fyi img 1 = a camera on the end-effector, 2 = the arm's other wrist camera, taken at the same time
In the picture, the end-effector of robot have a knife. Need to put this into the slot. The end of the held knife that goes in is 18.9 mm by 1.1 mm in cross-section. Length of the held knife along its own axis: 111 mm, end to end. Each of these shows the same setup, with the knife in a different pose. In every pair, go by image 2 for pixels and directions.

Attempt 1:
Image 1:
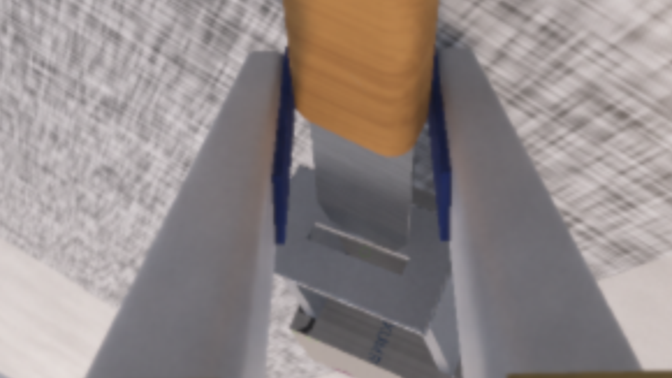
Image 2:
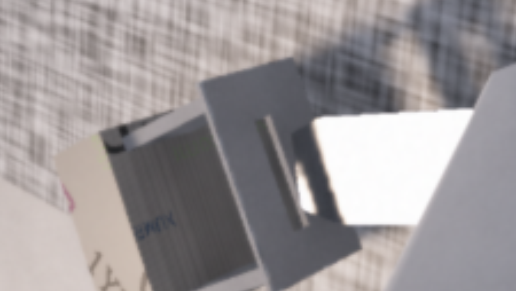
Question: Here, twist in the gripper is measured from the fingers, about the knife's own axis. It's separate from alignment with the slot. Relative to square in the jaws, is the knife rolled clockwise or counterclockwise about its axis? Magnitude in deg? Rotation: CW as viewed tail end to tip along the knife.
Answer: 27.1° clockwise
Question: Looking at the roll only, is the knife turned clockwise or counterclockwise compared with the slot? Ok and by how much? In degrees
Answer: 0.8° clockwise
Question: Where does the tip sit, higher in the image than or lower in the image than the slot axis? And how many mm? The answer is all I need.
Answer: 0.8 mm lower
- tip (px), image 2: (297, 170)
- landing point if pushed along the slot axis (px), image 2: (291, 173)

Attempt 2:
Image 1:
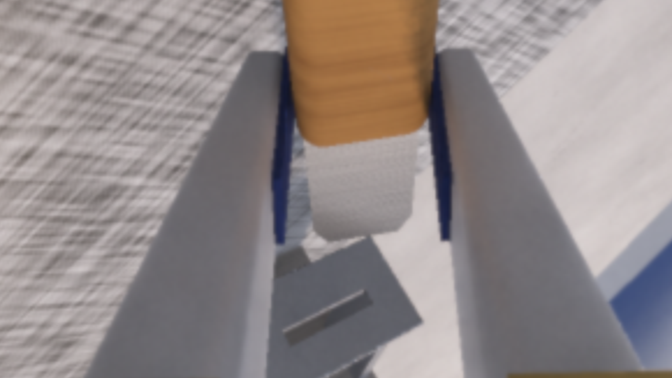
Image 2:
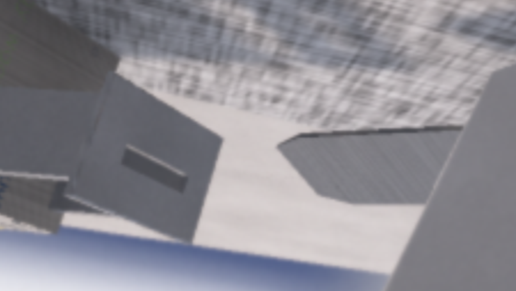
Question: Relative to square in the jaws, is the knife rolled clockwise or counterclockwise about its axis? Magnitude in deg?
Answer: 8.1° counterclockwise
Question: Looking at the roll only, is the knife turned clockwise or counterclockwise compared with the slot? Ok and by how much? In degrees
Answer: 22.6° clockwise
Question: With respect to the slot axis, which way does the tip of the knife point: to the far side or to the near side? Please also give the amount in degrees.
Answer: 19.9° to the far side
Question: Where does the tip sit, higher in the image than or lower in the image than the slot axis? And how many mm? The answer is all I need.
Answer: 2.0 mm higher
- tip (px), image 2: (297, 170)
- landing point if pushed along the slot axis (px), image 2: (158, 159)

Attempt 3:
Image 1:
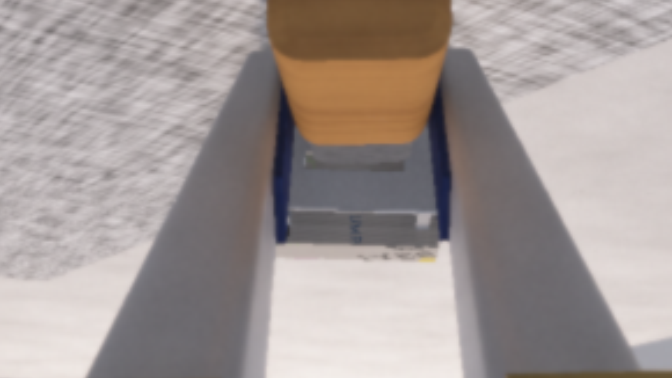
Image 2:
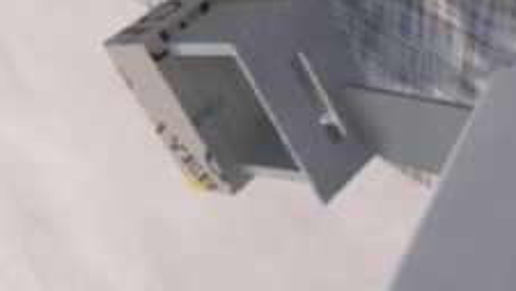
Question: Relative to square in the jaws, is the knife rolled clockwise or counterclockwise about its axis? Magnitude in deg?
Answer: 0.1° counterclockwise
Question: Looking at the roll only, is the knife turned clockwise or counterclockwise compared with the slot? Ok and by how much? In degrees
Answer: 2.7° counterclockwise
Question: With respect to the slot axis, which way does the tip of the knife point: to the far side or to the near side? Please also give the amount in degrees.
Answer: 4.6° to the far side
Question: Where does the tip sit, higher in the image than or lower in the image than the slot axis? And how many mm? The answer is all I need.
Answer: 3.2 mm lower
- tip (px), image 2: (345, 117)
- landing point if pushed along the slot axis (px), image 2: (312, 115)

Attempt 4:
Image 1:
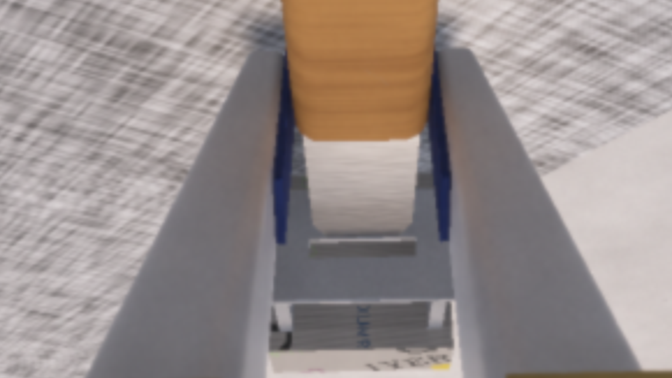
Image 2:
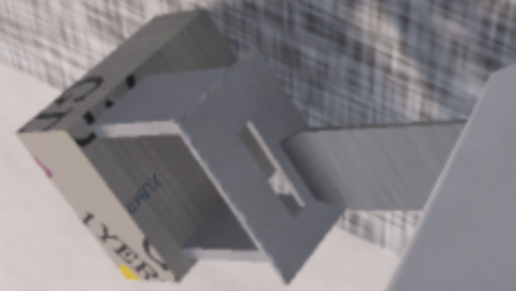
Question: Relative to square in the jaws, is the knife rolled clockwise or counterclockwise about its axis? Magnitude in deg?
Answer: 0.0°
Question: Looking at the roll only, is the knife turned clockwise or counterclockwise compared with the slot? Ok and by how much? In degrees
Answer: 0.0°
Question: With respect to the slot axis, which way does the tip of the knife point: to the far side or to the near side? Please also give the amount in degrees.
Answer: 0.0°
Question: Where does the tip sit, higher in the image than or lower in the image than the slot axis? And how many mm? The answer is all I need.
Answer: 0.0 mm
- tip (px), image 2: (297, 170)
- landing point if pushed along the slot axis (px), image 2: (272, 171)

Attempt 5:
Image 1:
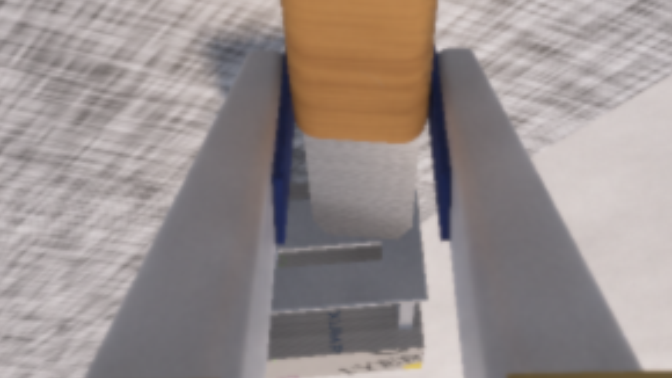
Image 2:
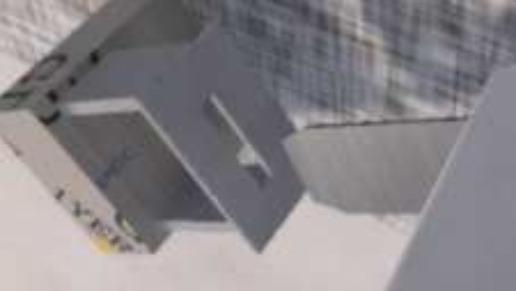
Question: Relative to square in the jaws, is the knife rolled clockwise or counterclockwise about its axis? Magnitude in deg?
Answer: 5.1° clockwise
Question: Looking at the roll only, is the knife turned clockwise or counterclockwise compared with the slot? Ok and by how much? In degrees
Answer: 8.5° clockwise
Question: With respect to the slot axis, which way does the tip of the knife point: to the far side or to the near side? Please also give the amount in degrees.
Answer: 0.0°
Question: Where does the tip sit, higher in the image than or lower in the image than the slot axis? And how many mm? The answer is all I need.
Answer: 5.3 mm lower
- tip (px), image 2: (297, 170)
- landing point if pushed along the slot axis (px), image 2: (255, 171)
